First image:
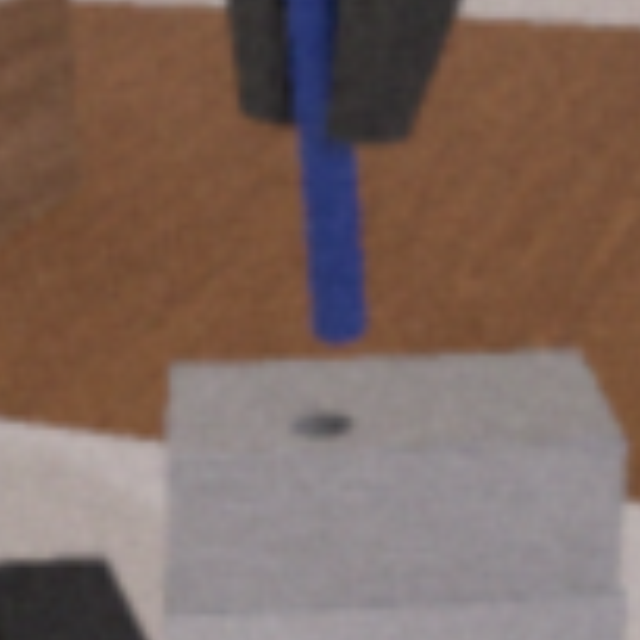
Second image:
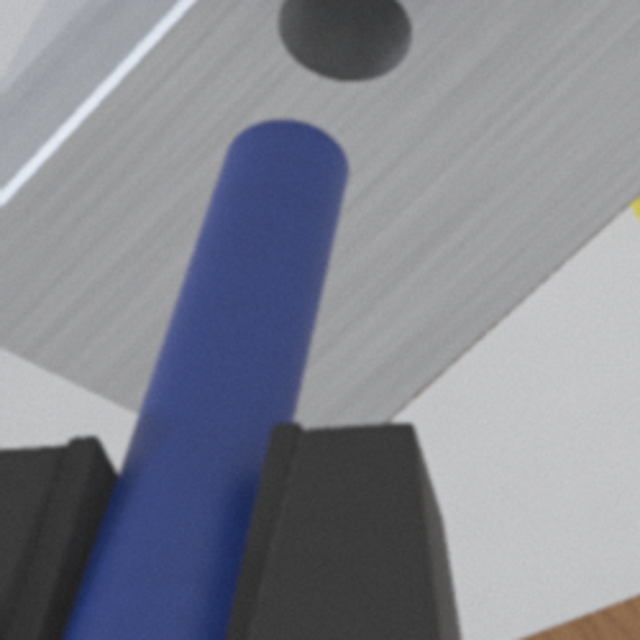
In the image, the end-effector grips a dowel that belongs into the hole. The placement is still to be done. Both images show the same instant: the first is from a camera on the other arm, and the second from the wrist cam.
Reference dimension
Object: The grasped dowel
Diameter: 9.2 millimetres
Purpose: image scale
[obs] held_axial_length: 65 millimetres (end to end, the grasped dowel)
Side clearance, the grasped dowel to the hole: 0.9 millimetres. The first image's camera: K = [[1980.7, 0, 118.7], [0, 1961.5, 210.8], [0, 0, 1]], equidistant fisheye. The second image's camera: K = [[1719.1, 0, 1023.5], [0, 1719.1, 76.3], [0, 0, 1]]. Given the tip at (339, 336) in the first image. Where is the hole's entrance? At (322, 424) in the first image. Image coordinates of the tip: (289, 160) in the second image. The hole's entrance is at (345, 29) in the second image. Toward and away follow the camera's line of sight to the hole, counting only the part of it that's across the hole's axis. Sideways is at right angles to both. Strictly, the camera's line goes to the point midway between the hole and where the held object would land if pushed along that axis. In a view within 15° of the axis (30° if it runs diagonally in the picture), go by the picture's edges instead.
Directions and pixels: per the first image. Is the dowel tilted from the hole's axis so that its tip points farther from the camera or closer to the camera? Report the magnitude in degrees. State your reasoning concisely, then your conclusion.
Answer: If it were straight, the dowel would be seen about 69° from end-on
It's seen about 69° from end-on
Its tail end leans 69 - 69 = 0°
Answer: 0°
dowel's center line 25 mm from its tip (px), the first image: (330, 194)
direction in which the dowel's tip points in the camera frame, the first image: [0.10, 0.95, 0.29]
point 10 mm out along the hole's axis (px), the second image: (326, 94)
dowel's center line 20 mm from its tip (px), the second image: (244, 320)
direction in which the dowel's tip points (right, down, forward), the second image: [-0.20, -0.52, 0.83]
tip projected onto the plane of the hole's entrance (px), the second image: (322, 50)
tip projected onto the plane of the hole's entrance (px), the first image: (340, 424)

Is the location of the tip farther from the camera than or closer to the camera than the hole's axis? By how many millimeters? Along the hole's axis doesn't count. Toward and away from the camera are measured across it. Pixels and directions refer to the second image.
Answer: 2.7 mm farther
